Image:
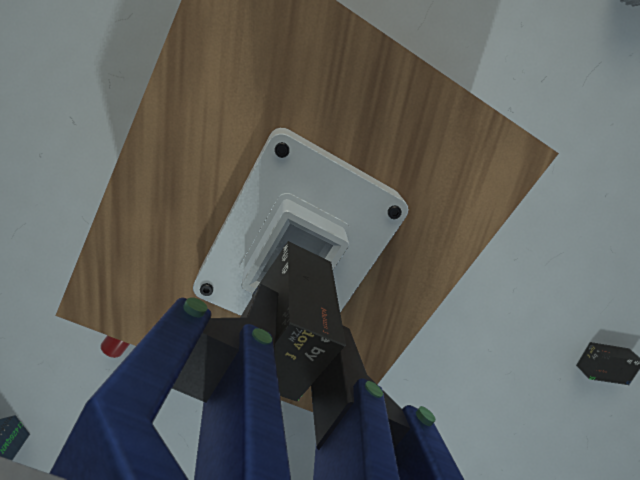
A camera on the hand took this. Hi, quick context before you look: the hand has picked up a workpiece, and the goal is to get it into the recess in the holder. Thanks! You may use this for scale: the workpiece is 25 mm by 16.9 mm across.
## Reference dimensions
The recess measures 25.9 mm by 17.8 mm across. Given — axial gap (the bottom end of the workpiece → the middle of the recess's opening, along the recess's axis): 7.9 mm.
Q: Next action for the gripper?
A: Swing the workpiece's back end 7.2 degrees towards the camera, pivoting on its tip. Move the workpiece 1 mm right. Then slide it straight in.
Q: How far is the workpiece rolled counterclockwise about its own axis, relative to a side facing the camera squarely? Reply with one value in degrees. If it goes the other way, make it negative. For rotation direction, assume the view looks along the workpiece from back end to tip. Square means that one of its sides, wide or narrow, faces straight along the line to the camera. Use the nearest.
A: -31.3
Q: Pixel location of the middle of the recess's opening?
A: (294, 265)
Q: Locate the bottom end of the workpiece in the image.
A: (291, 277)
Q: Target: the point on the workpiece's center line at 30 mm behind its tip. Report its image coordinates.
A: (292, 340)
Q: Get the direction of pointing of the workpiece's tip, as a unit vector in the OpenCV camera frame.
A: [-0.08, -0.52, 0.85]
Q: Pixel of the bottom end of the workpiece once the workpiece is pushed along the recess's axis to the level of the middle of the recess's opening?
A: (290, 267)
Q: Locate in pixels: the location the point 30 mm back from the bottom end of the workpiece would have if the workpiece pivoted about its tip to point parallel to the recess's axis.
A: (292, 330)
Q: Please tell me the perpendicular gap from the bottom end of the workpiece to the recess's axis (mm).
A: 1 mm
